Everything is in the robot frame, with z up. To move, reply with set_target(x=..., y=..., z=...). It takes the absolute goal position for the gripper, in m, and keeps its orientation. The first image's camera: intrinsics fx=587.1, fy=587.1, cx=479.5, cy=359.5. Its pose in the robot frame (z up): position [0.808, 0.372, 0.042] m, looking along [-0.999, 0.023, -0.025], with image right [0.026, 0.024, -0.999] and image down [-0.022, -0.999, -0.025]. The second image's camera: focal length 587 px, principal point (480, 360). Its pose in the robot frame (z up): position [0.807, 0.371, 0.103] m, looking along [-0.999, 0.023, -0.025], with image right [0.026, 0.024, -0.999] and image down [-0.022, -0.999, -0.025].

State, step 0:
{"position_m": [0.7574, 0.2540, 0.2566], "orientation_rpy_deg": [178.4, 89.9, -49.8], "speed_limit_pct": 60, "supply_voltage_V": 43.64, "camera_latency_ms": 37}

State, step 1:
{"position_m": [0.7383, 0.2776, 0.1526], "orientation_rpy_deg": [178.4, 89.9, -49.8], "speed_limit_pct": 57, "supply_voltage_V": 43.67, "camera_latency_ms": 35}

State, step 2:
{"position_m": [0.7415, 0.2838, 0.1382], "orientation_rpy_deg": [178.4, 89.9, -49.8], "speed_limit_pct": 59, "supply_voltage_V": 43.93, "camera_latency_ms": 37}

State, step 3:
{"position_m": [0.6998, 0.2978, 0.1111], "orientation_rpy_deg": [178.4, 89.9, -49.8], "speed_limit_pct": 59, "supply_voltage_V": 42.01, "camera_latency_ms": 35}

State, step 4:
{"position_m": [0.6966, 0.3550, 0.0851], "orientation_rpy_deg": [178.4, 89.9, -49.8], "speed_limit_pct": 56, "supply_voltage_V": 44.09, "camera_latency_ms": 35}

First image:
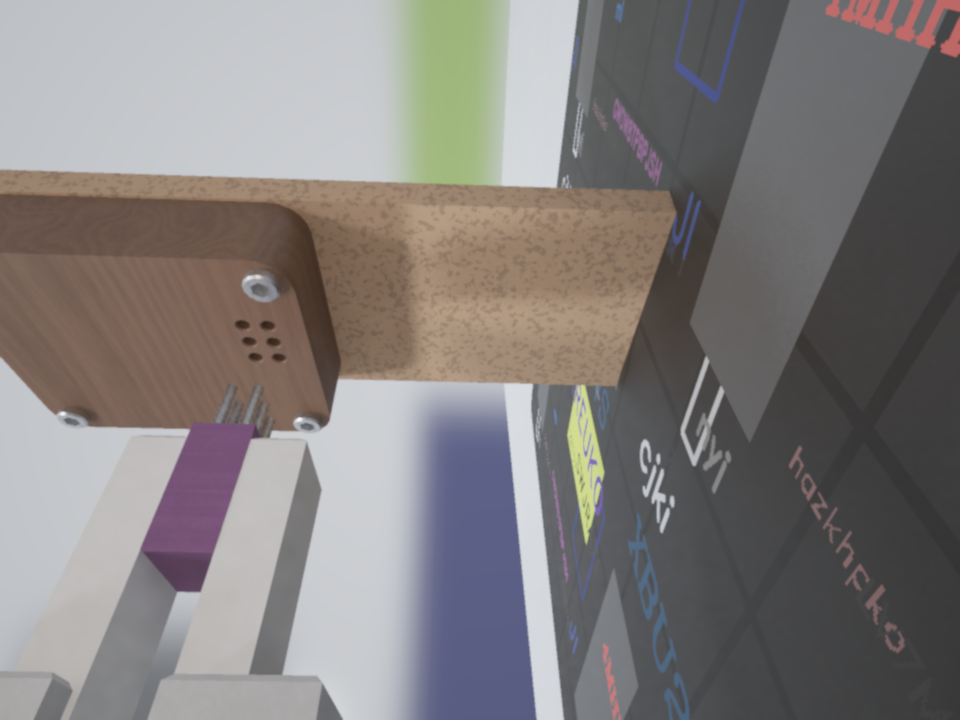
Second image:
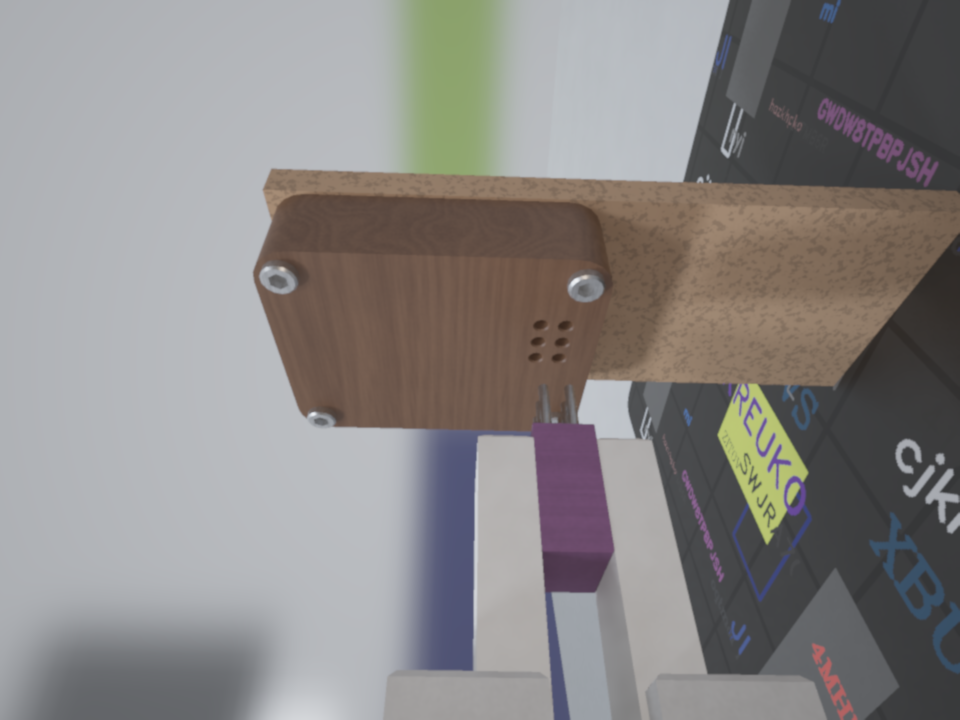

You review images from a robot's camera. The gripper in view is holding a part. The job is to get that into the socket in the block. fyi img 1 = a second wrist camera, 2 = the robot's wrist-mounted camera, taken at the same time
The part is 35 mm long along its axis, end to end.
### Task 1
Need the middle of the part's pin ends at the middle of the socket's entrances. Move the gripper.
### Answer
set_target(x=0.6918, y=0.3676, z=0.0852)
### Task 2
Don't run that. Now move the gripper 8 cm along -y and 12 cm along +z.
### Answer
set_target(x=0.6966, y=0.2750, z=0.2051)
